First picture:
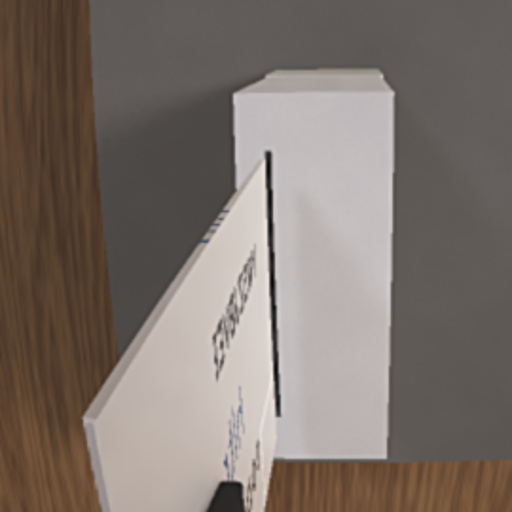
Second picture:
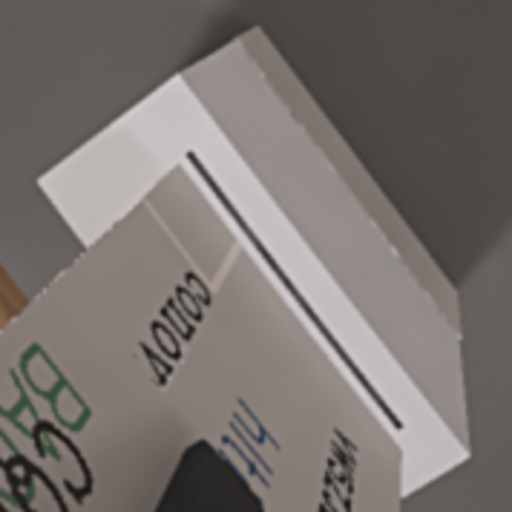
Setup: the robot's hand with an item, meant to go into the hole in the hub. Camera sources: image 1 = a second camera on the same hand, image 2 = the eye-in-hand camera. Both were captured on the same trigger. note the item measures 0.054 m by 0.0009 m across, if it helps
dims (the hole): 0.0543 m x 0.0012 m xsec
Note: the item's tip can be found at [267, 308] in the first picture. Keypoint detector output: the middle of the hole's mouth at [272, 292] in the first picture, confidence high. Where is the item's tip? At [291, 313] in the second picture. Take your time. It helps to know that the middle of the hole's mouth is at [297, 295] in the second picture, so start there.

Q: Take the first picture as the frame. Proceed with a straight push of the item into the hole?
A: Yes. It's lined up and straight, so slide it straight in.
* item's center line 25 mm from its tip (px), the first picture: [250, 370]
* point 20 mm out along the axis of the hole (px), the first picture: [260, 334]
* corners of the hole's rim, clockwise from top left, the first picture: [264, 156], [271, 156], [281, 412], [275, 412]
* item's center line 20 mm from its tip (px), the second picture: [273, 365]
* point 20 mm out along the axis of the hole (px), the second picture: [281, 342]
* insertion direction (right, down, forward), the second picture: [0.12, -0.09, 0.99]
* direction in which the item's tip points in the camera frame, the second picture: [0.12, -0.09, 0.99]
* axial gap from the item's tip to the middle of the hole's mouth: 8.3 mm
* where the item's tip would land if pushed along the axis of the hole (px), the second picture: [297, 295]
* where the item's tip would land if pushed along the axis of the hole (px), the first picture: [272, 292]
